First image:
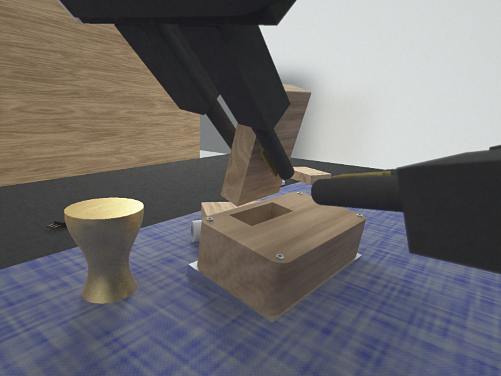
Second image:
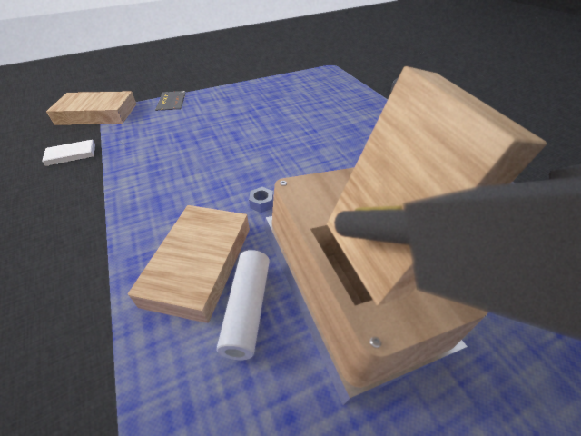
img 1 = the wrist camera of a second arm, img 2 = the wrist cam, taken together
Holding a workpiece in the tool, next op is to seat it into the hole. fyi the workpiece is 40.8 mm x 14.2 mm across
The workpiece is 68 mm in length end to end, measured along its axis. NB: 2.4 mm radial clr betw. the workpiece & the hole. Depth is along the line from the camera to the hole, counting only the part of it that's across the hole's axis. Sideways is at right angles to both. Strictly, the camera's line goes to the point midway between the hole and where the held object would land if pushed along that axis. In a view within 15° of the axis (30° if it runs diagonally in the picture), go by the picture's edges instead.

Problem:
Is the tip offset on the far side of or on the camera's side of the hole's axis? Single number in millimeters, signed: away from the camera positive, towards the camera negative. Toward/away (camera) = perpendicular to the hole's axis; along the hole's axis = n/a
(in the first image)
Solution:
-7
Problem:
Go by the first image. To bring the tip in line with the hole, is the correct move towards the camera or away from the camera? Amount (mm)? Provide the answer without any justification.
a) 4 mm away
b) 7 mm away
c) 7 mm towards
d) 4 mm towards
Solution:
b
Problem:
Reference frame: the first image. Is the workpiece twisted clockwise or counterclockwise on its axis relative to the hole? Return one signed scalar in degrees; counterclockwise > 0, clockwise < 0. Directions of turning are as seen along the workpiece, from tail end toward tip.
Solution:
1
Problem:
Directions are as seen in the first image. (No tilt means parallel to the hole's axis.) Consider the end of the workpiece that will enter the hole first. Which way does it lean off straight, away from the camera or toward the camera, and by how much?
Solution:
Away from the camera, 8°
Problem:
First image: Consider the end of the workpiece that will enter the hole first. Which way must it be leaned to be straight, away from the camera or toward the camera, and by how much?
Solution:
Toward the camera, 8°
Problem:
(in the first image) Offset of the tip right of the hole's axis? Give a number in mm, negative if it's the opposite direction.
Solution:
-10
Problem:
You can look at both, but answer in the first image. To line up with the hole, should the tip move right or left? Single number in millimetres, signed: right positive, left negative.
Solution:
10
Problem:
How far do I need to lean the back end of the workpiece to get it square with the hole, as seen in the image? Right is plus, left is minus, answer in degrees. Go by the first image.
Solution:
-7°
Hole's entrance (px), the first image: (263, 212)
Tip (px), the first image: (251, 194)
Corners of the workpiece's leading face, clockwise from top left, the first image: (221, 195), (263, 183), (277, 192), (237, 206)
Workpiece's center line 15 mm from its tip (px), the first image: (257, 173)
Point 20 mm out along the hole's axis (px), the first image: (267, 184)
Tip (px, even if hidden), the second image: (363, 259)
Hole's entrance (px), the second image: (348, 258)
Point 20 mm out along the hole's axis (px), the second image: (358, 228)
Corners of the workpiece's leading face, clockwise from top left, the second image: (327, 225), (352, 223), (403, 298), (376, 305)
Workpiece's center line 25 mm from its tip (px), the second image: (392, 214)
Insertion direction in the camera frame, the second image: [-0.10, 0.73, 0.67]
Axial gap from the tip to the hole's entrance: 14 mm
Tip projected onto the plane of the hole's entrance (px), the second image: (354, 280)
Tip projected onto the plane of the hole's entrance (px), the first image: (248, 214)
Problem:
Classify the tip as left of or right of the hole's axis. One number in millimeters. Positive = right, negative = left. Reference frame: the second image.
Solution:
6
